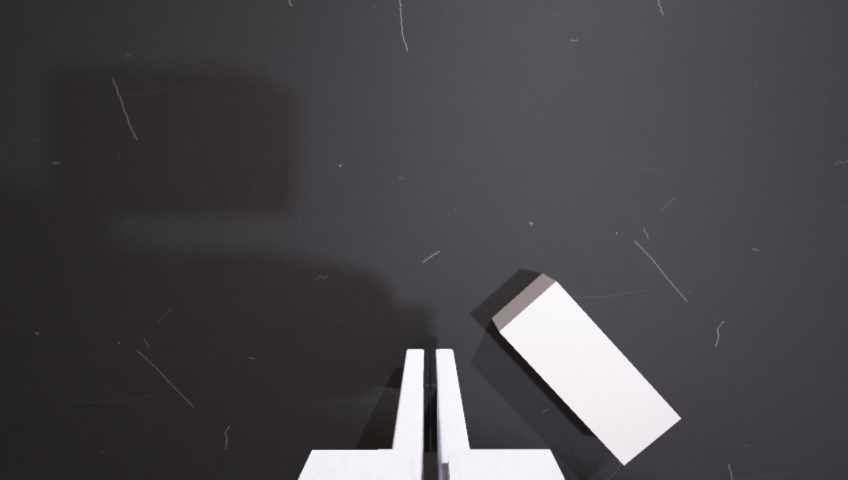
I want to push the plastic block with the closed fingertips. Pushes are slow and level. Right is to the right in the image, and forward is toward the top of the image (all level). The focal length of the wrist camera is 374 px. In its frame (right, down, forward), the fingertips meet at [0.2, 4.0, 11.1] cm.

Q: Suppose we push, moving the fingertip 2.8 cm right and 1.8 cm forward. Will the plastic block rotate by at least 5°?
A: Yes

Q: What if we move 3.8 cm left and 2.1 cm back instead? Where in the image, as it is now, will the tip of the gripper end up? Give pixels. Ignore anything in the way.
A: [305, 439]
